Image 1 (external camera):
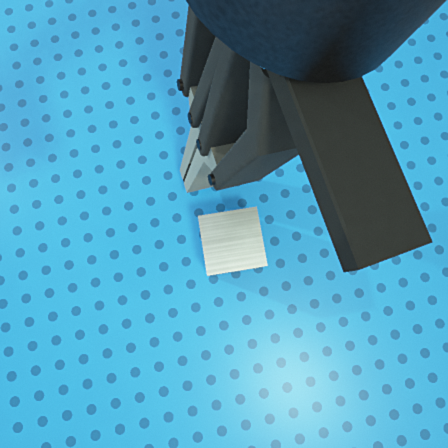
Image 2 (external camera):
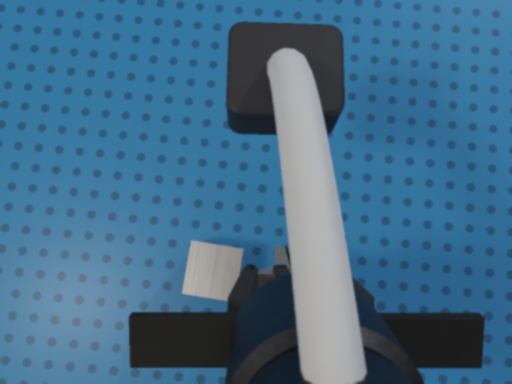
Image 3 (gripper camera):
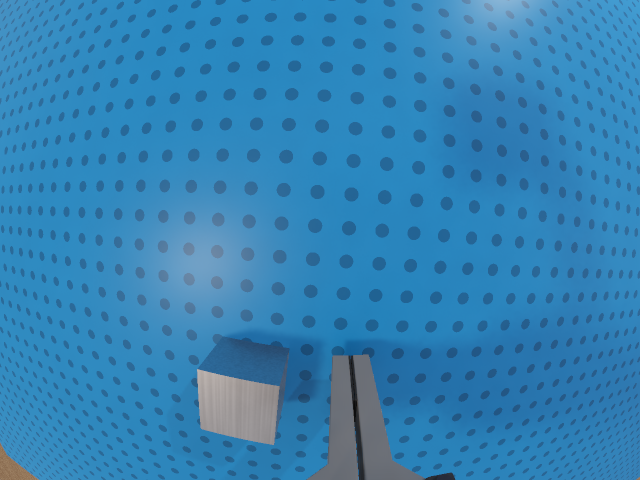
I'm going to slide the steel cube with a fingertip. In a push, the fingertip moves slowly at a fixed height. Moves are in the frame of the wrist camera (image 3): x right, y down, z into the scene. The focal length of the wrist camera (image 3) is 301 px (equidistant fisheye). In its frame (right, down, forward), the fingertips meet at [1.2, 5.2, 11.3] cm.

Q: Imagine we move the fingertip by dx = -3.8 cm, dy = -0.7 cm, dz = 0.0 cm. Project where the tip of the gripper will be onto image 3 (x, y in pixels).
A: [255, 353]

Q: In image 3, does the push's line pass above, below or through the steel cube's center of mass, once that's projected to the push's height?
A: Above it

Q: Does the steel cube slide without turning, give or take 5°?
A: No
